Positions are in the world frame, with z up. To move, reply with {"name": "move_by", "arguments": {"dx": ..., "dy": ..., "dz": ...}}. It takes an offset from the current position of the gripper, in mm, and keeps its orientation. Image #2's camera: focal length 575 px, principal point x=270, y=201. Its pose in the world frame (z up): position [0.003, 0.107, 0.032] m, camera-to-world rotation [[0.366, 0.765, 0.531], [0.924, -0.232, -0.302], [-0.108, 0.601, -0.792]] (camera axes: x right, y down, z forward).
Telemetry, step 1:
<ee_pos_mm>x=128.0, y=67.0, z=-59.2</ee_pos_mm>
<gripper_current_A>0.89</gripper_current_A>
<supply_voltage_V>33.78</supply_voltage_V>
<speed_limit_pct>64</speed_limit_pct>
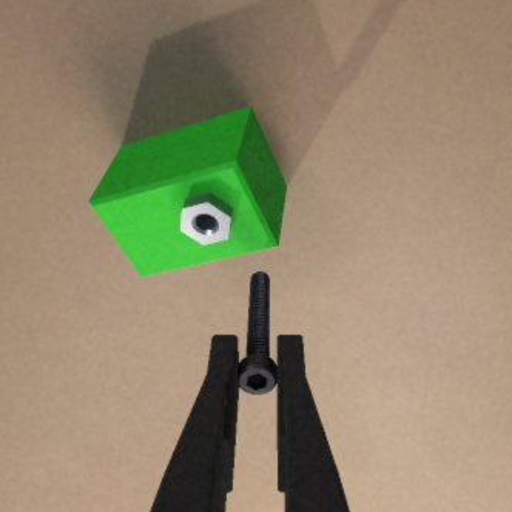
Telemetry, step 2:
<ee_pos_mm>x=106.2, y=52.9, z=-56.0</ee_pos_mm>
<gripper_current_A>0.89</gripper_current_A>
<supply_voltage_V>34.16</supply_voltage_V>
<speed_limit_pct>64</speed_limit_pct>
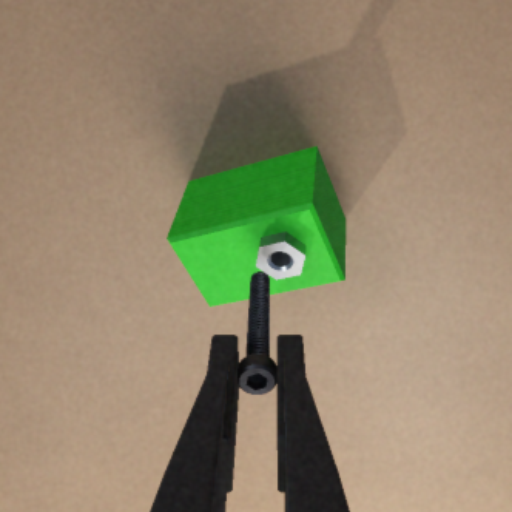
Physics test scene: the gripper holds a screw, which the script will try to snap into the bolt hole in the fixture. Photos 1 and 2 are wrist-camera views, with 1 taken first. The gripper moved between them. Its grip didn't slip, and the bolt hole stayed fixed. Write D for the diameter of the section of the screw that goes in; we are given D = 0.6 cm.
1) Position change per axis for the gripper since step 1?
x=-21.8, y=-14.1, z=3.2
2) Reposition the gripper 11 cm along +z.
{"name": "move_by", "arguments": {"dx": 0.0, "dy": 0.0, "dz": 110.0}}
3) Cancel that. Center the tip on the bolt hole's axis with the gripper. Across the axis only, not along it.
{"name": "move_by", "arguments": {"dx": -1.1, "dy": 6.4, "dz": 0.0}}
